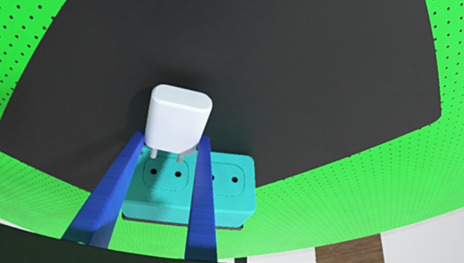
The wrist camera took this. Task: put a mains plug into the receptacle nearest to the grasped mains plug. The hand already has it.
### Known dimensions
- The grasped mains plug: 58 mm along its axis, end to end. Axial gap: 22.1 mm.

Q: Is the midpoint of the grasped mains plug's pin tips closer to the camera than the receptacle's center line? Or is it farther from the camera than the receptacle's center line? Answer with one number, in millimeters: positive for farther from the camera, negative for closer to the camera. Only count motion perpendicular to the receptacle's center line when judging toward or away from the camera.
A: +0.1
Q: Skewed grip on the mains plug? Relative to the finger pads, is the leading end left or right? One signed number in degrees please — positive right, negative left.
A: -11
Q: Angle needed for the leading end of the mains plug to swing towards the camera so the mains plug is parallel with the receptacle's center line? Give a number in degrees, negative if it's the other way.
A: -8
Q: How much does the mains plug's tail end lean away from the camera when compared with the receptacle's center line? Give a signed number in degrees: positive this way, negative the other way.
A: +8
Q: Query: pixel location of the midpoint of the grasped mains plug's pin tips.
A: (166, 158)
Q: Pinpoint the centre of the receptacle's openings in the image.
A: (165, 172)
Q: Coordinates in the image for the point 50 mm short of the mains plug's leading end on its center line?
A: (179, 107)
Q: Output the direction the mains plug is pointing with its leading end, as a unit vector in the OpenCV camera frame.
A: [-0.26, 0.65, 0.71]
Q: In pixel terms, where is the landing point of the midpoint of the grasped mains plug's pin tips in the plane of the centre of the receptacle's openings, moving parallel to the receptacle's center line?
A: (165, 172)
